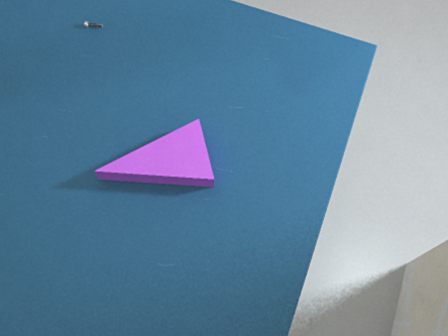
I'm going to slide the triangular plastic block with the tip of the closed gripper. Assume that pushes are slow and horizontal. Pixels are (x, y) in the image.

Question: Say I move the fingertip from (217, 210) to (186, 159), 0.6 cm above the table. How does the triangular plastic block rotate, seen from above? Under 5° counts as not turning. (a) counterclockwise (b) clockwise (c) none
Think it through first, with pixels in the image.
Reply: In the image, it goes mostly up.
The center of mass is at (170, 160).
The push's line passes right of the center of mass.
Pushing up, right of the center of mass, turns it counterclockwise.
Answer: a
